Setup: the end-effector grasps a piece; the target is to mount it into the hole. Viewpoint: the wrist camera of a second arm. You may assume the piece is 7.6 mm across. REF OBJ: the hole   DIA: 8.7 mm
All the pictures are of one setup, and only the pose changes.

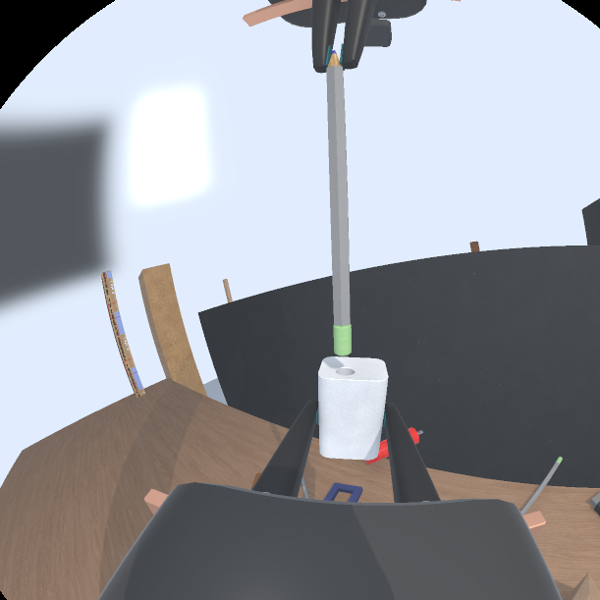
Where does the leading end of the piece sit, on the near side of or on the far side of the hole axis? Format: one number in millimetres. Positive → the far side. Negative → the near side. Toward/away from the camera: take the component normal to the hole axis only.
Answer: -1.2
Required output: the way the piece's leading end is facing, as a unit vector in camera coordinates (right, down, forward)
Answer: [0.03, 0.91, 0.42]

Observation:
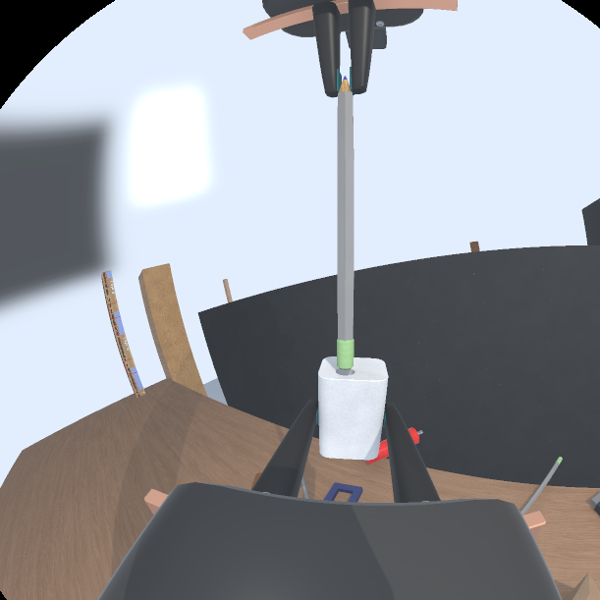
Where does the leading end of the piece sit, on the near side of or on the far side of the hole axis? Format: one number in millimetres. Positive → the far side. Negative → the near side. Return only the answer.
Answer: 0.0
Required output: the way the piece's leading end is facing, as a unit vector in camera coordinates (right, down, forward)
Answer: [0.00, 0.94, 0.34]

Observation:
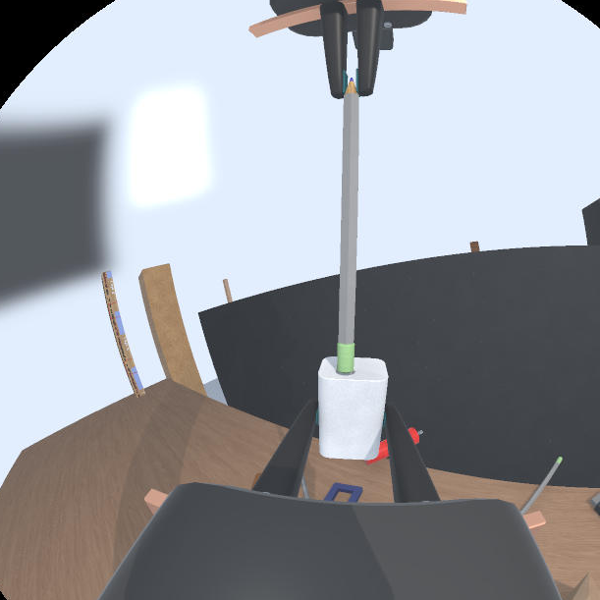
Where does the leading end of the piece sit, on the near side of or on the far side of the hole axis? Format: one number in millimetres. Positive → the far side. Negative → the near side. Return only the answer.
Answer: 0.0
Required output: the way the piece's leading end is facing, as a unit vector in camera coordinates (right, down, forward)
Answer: [-0.02, 0.94, 0.34]

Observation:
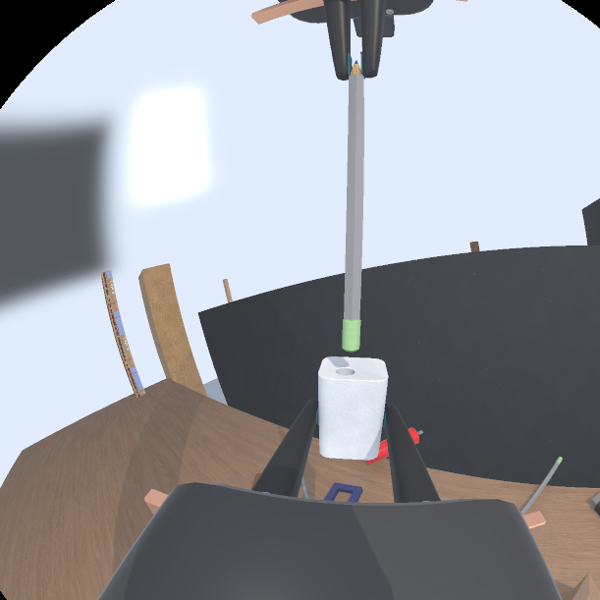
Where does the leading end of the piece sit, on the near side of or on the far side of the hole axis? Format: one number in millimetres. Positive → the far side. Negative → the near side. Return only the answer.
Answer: -2.1
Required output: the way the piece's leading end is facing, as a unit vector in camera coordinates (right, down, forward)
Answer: [-0.02, 0.94, 0.34]

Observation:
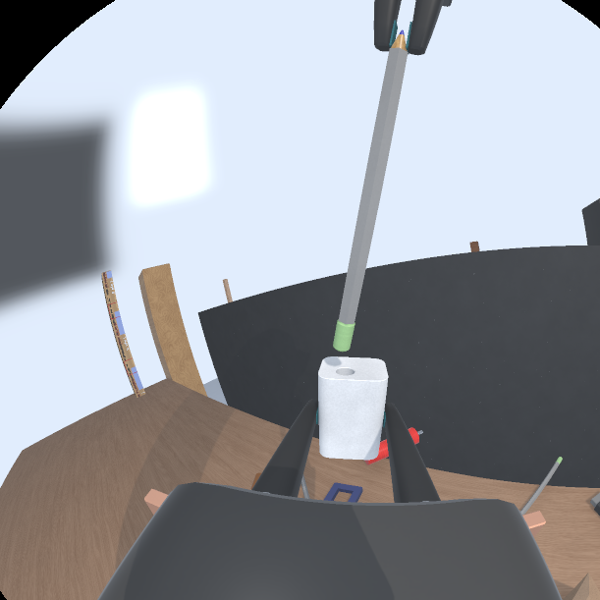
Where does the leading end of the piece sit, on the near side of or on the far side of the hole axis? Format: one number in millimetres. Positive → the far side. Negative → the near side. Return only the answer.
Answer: 0.7
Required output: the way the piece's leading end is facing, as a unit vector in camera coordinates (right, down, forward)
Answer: [-0.16, 0.82, 0.54]

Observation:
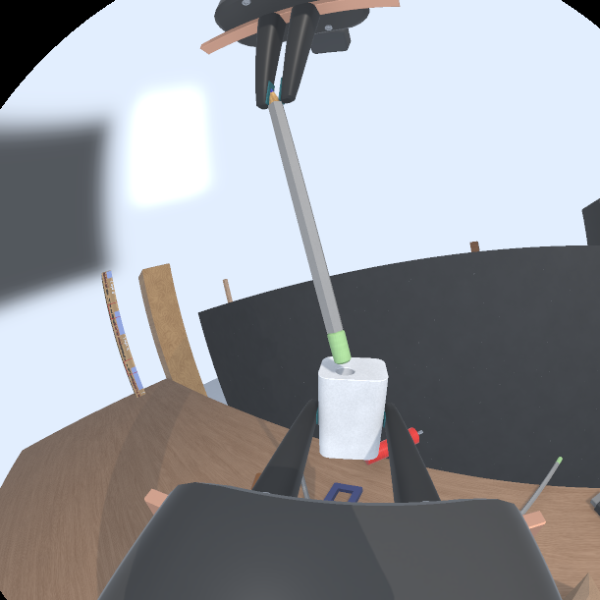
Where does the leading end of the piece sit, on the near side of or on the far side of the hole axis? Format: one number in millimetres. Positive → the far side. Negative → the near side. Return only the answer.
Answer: -4.1
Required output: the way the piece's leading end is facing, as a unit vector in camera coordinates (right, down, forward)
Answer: [0.25, 0.94, 0.25]

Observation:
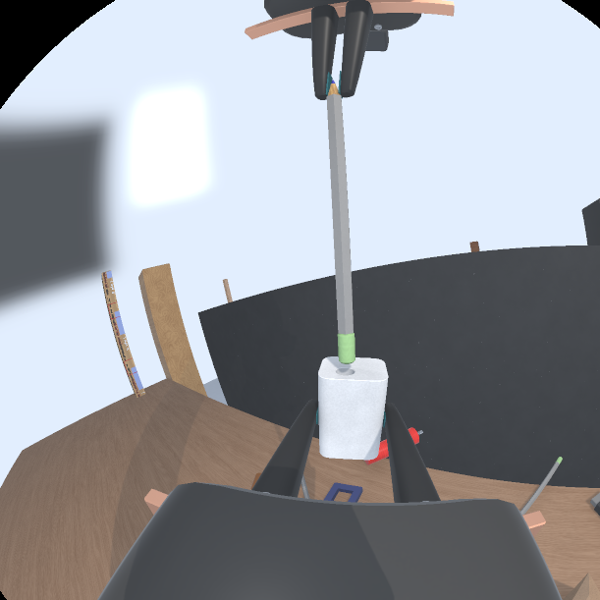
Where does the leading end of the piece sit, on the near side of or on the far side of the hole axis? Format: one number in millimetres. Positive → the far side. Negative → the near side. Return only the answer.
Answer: 1.7
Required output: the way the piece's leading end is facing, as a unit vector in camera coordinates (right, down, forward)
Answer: [0.05, 0.95, 0.31]

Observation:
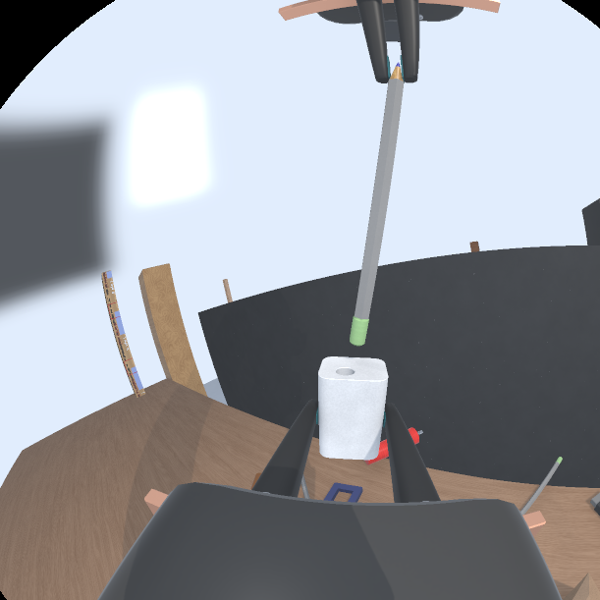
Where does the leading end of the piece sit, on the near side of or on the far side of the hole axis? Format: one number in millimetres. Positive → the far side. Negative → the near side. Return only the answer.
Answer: 12.0
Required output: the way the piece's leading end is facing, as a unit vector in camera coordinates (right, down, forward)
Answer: [-0.12, 0.88, 0.46]
